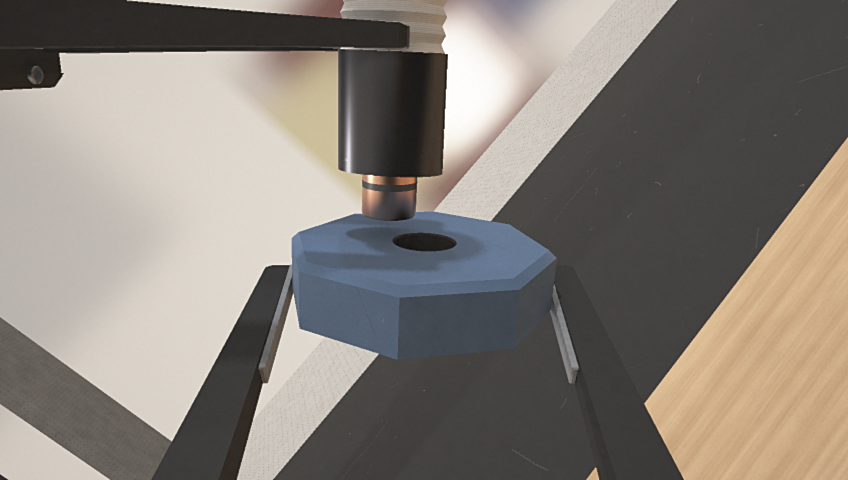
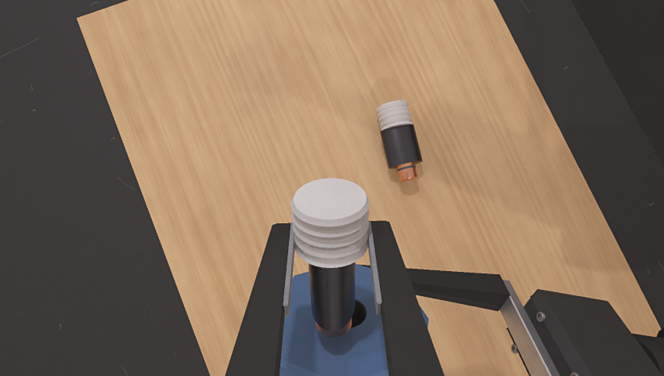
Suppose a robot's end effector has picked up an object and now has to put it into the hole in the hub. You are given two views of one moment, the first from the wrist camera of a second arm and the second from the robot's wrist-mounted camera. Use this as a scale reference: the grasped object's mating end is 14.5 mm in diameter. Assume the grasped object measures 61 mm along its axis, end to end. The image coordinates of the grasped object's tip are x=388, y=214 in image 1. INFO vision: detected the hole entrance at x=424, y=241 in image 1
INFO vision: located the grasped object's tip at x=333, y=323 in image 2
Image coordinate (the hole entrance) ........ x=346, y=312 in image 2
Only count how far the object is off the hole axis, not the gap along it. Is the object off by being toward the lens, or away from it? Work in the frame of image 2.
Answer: Toward the lens, 10 mm.
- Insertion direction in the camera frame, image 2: [0.02, 0.84, 0.54]
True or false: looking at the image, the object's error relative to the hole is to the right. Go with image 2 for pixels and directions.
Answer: False
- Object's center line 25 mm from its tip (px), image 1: x=391, y=119
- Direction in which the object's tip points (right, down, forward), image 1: [-0.04, 0.96, 0.27]
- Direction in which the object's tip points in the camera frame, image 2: [0.02, 0.84, 0.54]
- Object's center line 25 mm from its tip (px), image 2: x=332, y=277
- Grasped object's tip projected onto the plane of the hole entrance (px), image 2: x=334, y=332
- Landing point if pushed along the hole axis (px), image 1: x=388, y=233
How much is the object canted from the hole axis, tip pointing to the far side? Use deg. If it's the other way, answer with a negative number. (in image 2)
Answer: 0.0
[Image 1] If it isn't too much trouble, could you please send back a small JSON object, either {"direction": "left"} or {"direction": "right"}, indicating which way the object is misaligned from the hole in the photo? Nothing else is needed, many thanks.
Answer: {"direction": "left"}
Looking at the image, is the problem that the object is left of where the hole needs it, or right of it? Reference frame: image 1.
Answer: It's left of it.
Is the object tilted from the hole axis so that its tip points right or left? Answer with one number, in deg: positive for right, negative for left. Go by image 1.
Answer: 0.0
